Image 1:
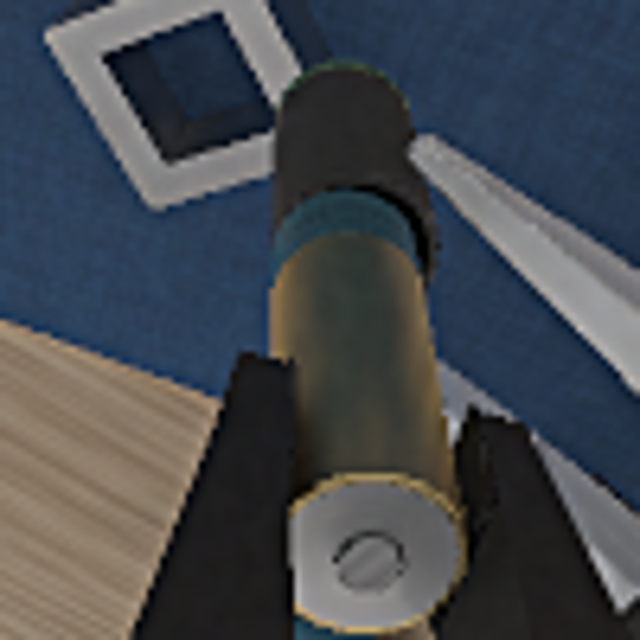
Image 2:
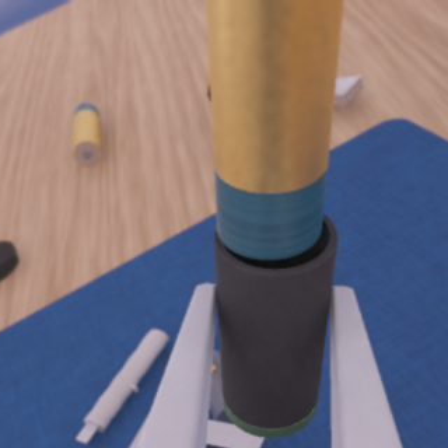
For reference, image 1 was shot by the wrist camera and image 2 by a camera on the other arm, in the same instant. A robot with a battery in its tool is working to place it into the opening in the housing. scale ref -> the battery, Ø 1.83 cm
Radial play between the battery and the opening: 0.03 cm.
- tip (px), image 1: (344, 254)
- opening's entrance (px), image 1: (356, 252)
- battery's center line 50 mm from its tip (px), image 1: (362, 468)
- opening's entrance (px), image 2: (275, 234)
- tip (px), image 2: (268, 228)
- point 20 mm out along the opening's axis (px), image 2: (278, 128)
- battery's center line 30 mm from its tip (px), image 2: (272, 57)
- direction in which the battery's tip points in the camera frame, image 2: [0.08, 0.67, 0.74]
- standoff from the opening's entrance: 0.5 mm
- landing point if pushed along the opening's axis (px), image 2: (268, 230)
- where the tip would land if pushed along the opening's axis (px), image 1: (344, 252)
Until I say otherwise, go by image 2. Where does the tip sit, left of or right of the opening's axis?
left
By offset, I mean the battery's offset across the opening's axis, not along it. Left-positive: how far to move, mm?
-1.1 mm
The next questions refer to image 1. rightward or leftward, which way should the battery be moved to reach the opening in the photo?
rightward
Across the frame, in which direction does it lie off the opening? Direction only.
left
